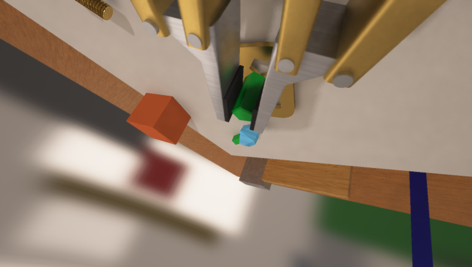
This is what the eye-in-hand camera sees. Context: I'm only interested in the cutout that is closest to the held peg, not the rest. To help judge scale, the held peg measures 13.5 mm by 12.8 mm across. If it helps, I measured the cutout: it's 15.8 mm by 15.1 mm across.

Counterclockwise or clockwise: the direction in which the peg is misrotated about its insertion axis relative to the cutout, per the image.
clockwise
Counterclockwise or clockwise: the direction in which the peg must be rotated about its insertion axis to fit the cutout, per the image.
counterclockwise
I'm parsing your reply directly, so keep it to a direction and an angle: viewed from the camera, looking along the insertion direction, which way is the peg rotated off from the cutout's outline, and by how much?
clockwise 20°
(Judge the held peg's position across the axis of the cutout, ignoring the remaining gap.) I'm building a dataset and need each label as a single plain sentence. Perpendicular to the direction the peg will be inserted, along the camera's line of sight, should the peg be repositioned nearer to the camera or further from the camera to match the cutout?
It should be repositioned further from the camera.
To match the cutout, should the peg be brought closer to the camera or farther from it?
Farther
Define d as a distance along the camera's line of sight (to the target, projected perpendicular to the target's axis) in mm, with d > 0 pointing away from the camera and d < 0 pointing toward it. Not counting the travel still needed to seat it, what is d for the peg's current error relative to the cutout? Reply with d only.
-4.1
